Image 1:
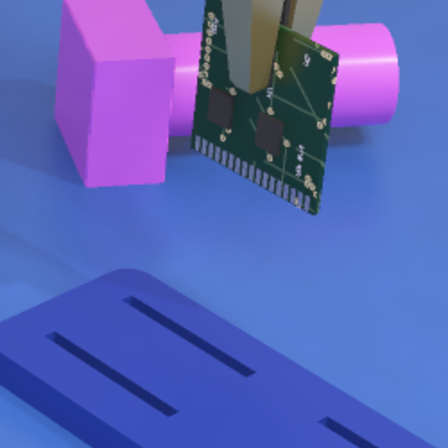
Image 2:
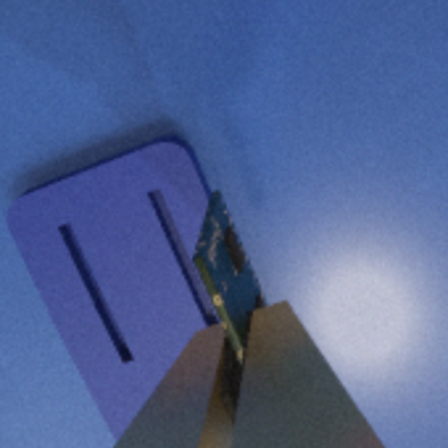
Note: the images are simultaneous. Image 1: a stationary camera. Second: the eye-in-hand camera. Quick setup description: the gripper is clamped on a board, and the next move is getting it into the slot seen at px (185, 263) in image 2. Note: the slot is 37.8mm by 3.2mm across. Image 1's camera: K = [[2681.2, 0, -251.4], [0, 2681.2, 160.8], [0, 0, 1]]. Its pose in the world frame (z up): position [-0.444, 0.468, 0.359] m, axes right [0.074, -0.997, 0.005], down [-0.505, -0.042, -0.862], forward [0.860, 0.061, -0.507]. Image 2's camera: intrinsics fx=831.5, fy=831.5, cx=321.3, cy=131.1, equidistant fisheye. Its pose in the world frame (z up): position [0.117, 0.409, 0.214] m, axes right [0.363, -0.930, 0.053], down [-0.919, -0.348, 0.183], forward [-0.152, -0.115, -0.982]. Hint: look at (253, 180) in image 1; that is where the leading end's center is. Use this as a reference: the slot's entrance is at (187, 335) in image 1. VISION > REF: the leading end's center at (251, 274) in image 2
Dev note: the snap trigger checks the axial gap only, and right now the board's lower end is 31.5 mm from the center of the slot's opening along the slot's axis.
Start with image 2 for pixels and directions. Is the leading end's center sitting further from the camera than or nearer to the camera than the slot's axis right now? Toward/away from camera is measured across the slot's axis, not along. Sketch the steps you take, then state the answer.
Image 2: leading end at (251, 274), slot at (185, 263)
Image 1: leading end at (253, 180), slot at (187, 335)
Let g be the gap along the axis, d the offset away from image 2's camera, and s the offset to the right in image 2
s ≈ 14.2 mm
In image 2 it looks -1.8 mm out along the axis: 0.35 g + 0.93 d - 0.1 s = -1.8
In image 1 it looks 34.9 mm out along the axis: 0.83 g - 0.53 d + 0.15 s = 34.9
Solving: g = 31.6 mm, d = -12.3 mm
Final answer: Nearer

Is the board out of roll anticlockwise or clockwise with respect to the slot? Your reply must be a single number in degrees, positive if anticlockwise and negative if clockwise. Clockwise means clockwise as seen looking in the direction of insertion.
0
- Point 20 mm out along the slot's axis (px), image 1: (195, 258)
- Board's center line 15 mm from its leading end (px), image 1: (260, 120)
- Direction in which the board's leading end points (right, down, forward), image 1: [0.00, 0.86, 0.51]
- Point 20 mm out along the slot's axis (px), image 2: (175, 294)
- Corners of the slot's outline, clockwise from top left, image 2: (146, 193), (159, 188), (222, 329), (210, 334)
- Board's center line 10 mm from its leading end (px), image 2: (249, 293)
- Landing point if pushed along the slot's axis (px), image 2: (255, 226)
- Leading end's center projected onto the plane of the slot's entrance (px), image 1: (239, 302)

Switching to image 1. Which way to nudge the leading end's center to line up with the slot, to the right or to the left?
Left

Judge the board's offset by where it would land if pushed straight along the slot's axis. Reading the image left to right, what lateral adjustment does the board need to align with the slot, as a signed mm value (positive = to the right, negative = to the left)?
-10.3 mm
